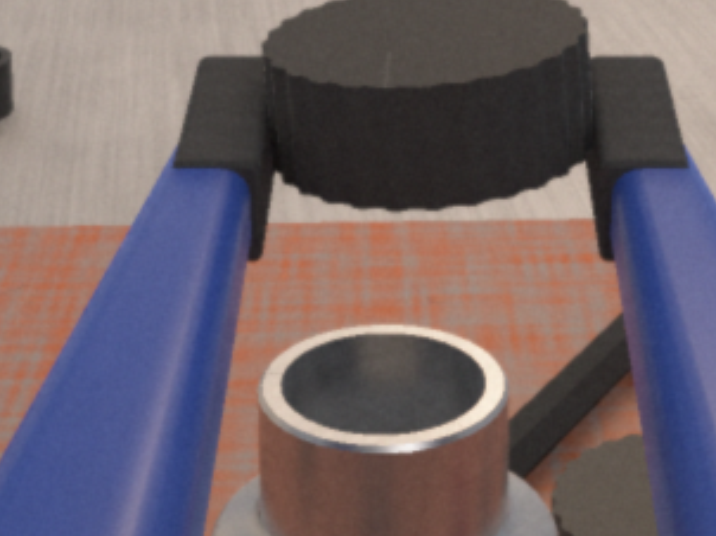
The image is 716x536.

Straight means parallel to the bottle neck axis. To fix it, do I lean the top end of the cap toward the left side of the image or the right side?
Right side
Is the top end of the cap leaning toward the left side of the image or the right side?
Left side
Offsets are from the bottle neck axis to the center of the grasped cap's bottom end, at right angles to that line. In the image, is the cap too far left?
No
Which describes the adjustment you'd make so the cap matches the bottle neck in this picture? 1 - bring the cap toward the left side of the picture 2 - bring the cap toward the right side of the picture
1
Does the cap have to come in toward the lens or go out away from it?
out
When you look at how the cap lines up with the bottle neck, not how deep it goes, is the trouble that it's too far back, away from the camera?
No
